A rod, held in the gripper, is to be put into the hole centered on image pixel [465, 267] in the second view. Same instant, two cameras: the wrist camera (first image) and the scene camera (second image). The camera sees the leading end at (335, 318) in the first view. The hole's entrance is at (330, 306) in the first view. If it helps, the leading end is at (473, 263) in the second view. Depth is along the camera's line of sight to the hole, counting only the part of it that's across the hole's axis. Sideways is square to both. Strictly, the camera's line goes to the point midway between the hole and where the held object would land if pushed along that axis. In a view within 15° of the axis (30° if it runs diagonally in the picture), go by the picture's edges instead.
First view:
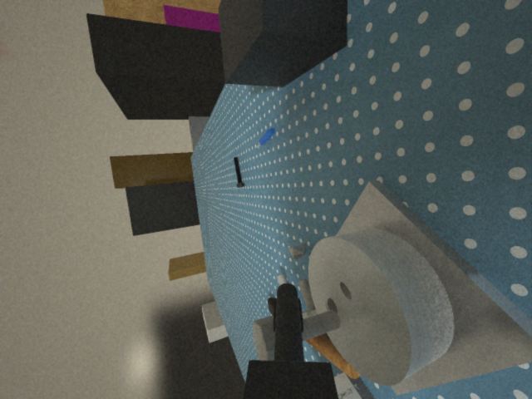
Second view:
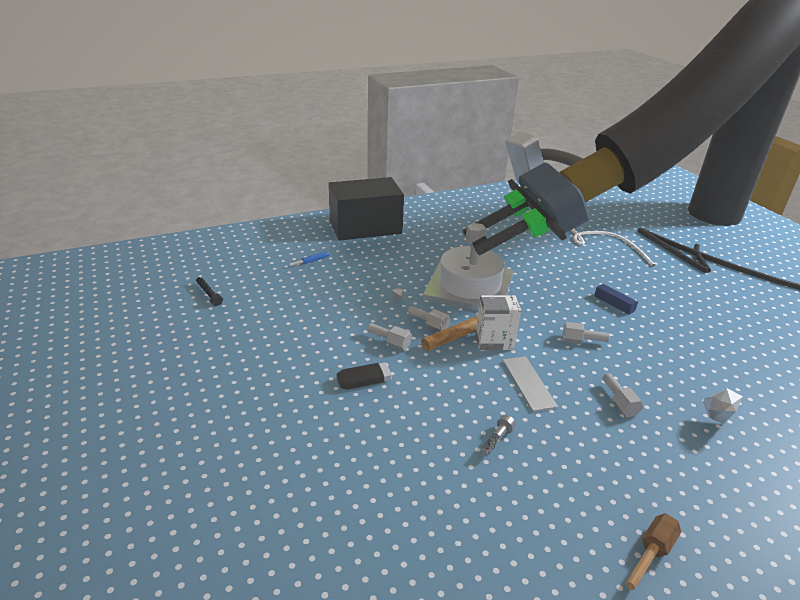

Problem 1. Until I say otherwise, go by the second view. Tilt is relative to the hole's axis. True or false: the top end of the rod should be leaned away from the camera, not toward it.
False

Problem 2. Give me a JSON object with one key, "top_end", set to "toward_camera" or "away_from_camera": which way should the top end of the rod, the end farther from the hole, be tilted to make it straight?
{"top_end": "toward_camera"}

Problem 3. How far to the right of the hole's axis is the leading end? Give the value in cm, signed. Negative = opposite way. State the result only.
0.8

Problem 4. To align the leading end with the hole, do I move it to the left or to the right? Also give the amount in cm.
0.8 cm left

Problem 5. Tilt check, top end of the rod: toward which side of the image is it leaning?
Left

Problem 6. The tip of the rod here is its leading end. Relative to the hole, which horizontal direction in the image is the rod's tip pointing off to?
Right

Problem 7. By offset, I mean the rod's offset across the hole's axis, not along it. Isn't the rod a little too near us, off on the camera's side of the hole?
No

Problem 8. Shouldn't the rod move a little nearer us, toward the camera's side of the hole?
Yes
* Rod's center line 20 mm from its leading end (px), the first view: (304, 329)
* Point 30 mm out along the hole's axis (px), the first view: (286, 323)
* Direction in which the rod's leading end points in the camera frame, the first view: [0.93, -0.08, 0.37]
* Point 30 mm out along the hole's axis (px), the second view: (468, 244)
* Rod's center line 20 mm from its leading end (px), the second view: (474, 247)
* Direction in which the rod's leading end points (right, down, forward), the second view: [0.00, 0.85, 0.52]
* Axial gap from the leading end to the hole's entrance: 0.4 cm
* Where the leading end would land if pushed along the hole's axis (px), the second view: (473, 266)
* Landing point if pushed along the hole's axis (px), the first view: (341, 316)
